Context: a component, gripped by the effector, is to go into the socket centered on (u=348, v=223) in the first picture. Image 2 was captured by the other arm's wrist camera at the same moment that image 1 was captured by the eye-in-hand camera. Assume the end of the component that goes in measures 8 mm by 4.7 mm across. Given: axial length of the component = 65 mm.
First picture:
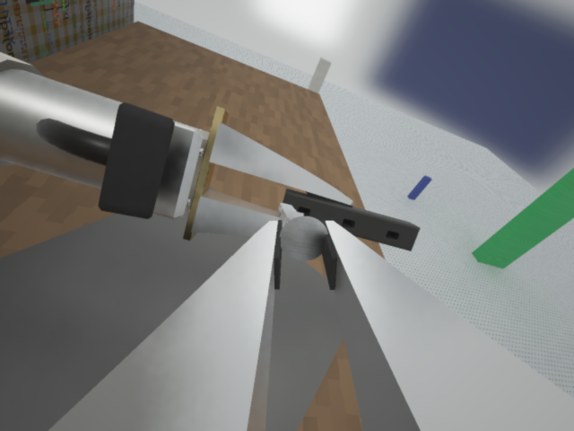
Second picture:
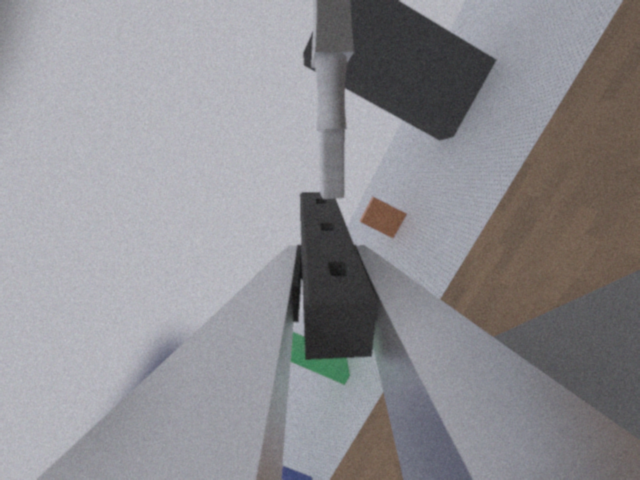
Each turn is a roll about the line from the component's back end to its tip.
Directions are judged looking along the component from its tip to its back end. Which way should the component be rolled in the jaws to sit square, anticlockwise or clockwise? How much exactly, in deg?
clockwise, 15°
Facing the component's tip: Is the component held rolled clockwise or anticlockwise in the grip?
anticlockwise
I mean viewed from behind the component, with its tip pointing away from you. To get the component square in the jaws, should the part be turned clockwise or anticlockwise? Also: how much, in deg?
anticlockwise, 15°
